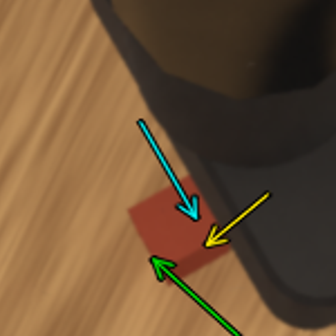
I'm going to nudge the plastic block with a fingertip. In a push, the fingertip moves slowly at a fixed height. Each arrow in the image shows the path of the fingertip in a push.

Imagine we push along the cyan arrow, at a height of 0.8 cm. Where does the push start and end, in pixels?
From (140, 121) to (195, 217)

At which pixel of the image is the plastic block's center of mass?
(180, 231)

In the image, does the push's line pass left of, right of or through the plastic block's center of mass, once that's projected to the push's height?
Right of it

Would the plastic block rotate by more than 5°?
Yes
